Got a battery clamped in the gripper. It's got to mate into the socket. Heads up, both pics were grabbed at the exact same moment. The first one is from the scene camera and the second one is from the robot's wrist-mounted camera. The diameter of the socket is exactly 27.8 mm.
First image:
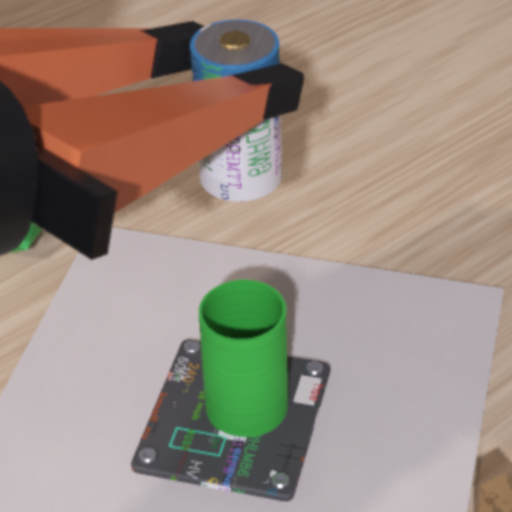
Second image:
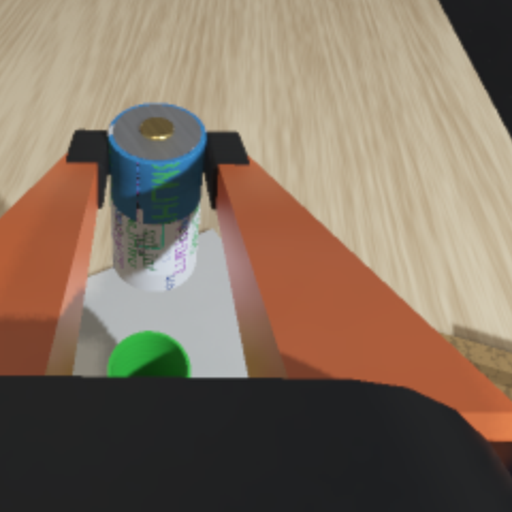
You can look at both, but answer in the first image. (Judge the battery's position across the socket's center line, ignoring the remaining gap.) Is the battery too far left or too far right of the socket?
right
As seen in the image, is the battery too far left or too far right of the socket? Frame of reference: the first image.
Too far right
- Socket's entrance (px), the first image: [242, 309]
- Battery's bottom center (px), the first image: [240, 175]
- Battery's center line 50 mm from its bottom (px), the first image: [234, 42]
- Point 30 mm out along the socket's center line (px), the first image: [239, 244]
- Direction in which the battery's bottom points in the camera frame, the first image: [0.01, 0.78, 0.63]
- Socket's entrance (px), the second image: [149, 368]
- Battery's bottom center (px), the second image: [154, 257]
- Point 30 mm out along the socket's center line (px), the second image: [150, 317]
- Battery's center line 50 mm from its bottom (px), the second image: [157, 130]
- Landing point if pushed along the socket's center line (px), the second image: [151, 364]
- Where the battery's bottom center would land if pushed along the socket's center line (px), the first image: [246, 308]
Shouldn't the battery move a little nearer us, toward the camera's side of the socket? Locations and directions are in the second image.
Yes
